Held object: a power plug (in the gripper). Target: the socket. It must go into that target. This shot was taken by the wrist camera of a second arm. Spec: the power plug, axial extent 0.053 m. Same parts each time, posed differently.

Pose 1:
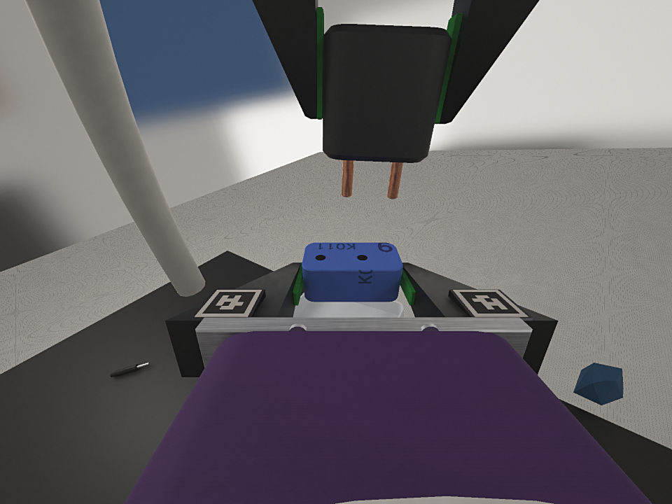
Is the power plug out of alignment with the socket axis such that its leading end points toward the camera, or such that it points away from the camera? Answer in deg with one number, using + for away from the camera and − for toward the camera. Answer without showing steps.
0
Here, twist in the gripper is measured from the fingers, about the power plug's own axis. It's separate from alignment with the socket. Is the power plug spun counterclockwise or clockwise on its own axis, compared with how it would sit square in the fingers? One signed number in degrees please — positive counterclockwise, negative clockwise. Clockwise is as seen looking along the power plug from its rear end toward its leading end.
-2
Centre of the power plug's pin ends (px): [369, 196]
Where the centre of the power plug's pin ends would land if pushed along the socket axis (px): [365, 251]

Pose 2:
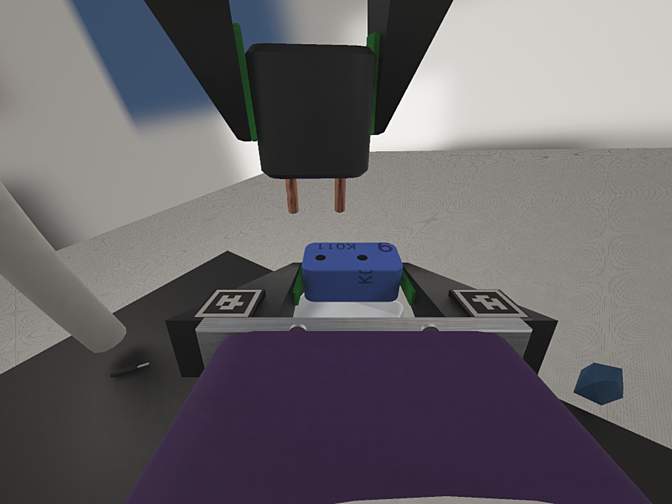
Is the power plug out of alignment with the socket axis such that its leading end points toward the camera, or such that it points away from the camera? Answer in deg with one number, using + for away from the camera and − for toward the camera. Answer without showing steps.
0
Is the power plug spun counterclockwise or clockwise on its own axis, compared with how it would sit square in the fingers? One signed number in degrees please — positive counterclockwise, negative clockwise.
-14
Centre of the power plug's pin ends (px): [316, 211]
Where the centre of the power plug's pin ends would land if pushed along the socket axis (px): [318, 256]

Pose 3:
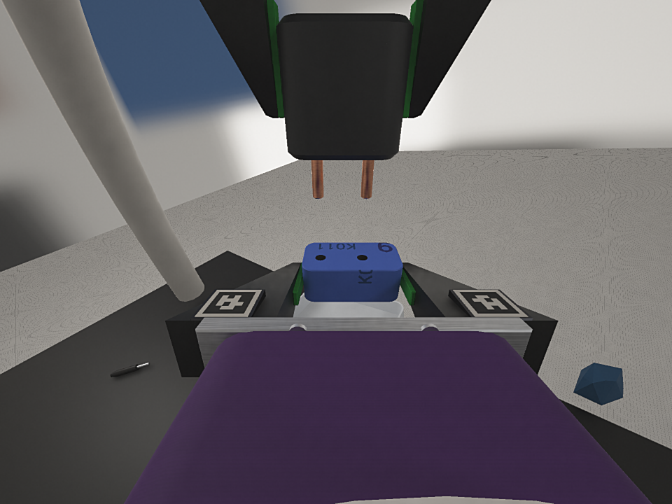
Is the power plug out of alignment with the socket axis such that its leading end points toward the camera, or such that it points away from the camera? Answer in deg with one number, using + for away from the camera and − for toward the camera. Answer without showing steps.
0
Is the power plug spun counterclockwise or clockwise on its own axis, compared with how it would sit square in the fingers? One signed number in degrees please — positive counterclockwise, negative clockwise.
0
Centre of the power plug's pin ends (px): [342, 197]
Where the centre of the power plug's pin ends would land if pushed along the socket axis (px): [341, 257]

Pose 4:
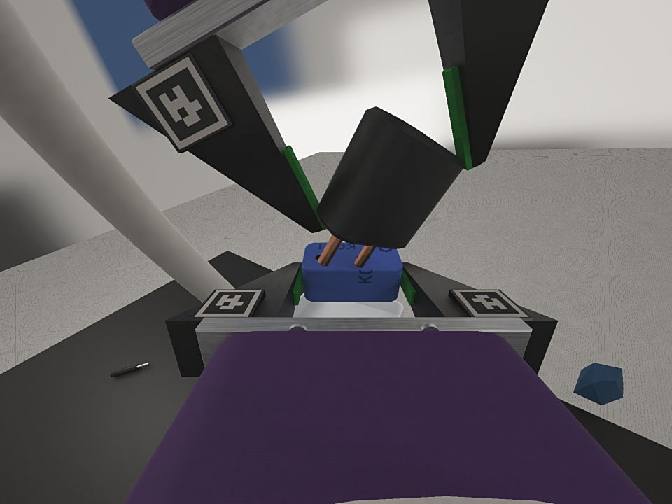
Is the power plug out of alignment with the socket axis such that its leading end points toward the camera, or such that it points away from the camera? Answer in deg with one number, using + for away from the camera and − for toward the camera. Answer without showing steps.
-2
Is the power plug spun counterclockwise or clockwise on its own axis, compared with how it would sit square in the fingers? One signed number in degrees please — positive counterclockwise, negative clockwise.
+28
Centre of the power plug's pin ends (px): [341, 264]
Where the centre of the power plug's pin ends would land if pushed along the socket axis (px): [341, 275]

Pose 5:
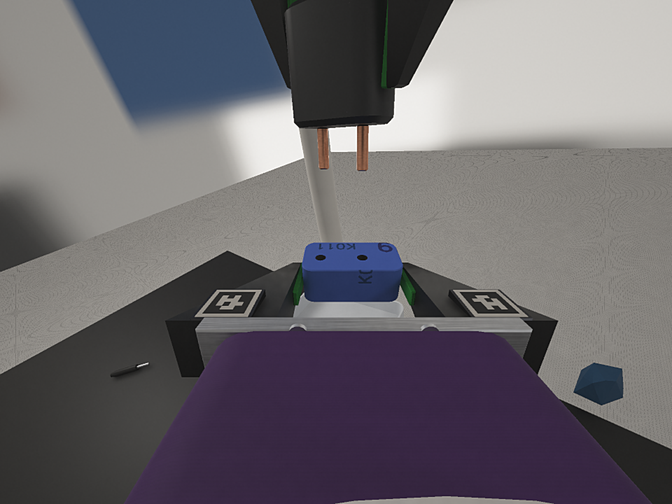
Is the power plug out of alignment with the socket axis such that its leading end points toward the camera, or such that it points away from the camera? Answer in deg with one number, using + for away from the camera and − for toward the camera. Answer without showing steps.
-8
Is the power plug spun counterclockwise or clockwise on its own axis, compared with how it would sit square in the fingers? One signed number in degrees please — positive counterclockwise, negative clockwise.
+7
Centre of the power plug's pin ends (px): [342, 169]
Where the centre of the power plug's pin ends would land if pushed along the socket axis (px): [341, 248]

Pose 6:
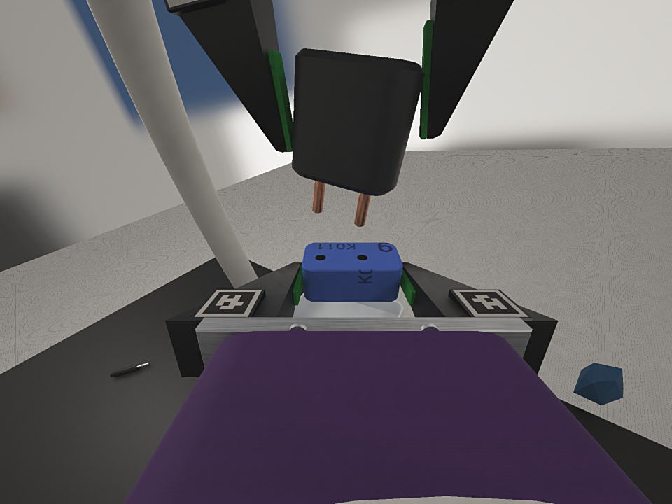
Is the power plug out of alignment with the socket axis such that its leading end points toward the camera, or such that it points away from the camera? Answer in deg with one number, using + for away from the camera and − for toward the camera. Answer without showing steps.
+2
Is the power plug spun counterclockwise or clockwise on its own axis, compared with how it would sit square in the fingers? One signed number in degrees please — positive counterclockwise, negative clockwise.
-13
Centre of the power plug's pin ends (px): [337, 218]
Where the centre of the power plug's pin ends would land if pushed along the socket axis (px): [337, 259]

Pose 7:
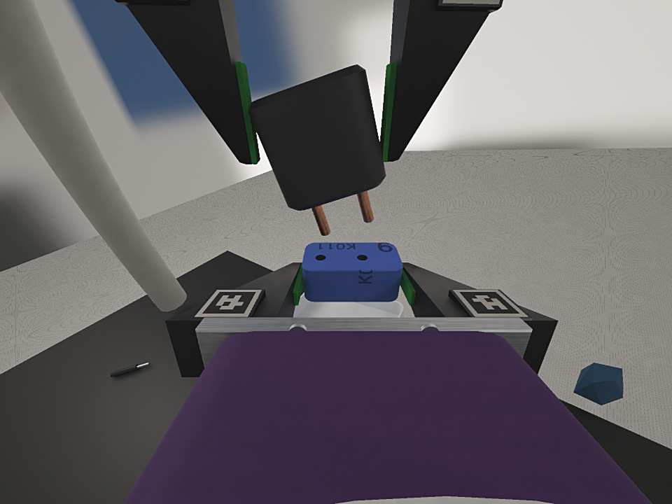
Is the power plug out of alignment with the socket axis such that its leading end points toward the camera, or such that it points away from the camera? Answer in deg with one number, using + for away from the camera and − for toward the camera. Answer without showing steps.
+1
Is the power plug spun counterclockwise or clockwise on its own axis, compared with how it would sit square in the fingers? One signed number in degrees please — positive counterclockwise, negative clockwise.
0
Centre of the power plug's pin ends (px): [347, 227]
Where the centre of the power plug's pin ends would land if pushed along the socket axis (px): [346, 257]
